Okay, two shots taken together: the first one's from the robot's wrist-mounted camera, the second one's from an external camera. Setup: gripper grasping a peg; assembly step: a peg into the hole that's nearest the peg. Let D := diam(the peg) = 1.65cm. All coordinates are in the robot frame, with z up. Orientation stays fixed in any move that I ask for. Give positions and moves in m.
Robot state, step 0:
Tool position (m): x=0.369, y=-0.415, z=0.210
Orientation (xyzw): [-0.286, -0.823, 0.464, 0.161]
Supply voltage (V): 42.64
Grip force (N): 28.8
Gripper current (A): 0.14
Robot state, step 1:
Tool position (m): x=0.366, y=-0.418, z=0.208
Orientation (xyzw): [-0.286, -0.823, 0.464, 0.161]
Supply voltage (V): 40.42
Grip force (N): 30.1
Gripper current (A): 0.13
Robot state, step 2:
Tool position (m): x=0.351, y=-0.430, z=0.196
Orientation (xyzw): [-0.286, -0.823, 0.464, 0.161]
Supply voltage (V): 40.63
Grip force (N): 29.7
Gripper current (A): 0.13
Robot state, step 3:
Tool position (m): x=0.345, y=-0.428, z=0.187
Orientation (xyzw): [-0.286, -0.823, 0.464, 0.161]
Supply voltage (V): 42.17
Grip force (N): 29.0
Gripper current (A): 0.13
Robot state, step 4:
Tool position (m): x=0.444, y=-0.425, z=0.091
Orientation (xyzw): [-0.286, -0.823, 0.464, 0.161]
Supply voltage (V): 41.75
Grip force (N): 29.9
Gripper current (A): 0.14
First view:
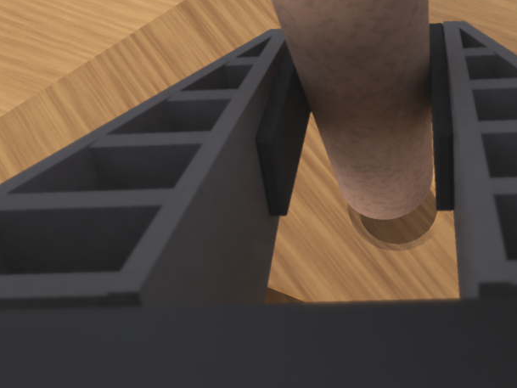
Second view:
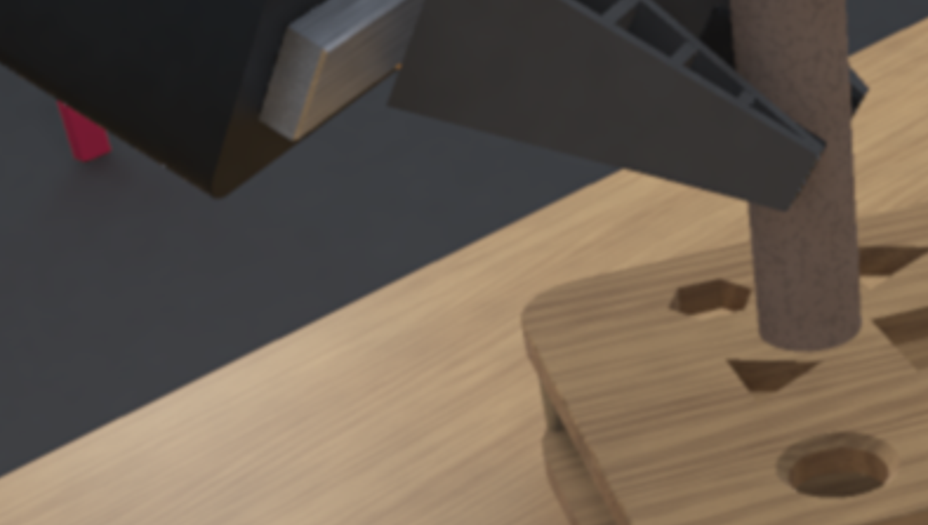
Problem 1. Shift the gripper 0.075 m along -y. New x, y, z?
x=0.444, y=-0.500, z=0.091

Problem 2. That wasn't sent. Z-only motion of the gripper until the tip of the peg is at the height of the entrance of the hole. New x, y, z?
x=0.444, y=-0.425, z=0.066

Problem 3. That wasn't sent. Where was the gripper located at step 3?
x=0.345, y=-0.428, z=0.187
